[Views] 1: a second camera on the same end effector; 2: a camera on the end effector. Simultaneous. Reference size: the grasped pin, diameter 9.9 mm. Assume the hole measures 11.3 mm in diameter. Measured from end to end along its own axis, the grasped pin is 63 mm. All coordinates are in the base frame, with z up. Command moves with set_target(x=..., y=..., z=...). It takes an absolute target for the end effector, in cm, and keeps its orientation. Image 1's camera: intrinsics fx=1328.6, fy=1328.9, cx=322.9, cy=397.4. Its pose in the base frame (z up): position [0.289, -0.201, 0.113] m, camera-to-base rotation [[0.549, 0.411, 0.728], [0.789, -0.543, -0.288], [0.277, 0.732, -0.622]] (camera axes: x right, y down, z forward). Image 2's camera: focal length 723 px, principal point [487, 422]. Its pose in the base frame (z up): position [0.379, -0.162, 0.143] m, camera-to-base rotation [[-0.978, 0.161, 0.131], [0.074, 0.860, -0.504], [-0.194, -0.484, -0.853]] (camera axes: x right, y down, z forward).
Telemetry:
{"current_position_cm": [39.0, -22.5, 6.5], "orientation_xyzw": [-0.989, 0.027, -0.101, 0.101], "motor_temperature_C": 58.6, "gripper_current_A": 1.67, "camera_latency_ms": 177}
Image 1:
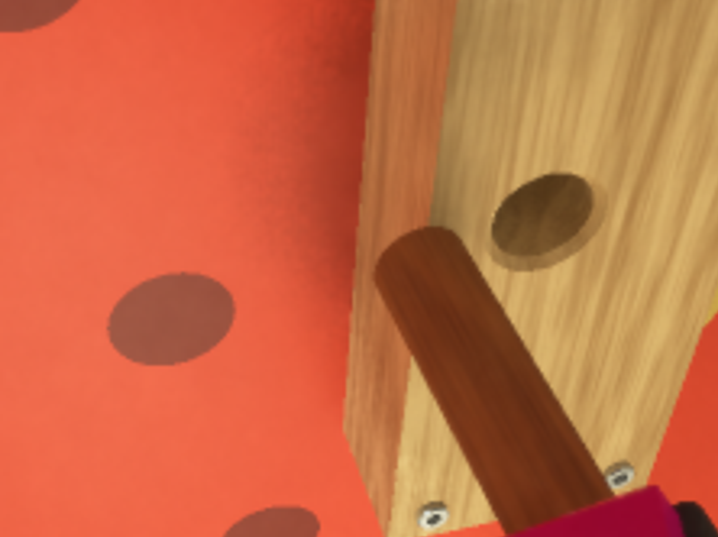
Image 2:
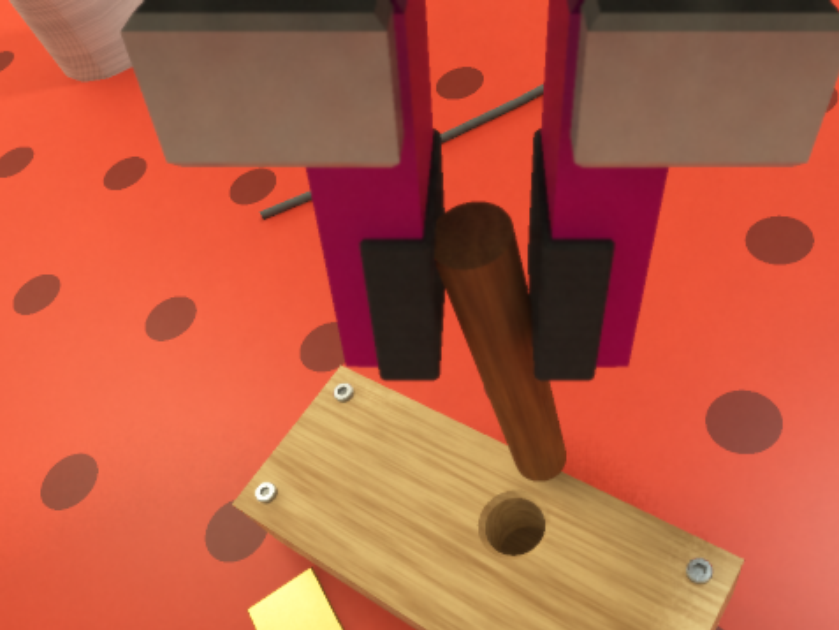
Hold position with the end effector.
set_target(x=39.0, y=-22.5, z=6.5)

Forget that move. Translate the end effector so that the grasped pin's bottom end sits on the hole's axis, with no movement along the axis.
set_target(x=39.6, y=-21.3, z=6.5)
